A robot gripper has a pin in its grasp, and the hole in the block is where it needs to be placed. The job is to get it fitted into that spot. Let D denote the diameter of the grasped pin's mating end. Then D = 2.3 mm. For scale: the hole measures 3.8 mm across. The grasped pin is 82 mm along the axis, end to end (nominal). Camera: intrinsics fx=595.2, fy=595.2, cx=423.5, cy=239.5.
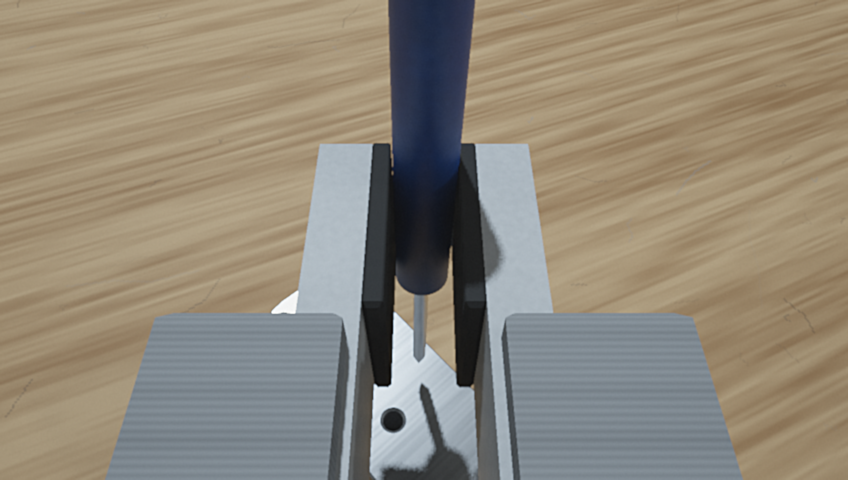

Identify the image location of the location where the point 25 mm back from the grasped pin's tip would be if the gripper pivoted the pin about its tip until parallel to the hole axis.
(427, 295)

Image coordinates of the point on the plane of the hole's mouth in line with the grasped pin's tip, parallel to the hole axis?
(417, 371)

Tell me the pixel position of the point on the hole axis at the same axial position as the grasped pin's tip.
(393, 411)

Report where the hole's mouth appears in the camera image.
(393, 420)

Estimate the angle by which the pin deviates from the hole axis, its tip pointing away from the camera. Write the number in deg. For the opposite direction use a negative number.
-1

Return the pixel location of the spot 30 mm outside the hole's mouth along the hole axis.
(397, 350)

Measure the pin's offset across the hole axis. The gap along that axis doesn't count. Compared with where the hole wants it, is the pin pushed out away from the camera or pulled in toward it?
Pushed out

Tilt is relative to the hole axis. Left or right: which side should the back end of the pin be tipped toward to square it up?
Right

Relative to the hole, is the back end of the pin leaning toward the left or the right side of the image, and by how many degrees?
Toward the left side, 2 degrees

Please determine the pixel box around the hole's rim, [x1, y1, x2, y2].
[382, 409, 403, 430]

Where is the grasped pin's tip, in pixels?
(418, 362)

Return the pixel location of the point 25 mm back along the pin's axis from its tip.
(421, 292)
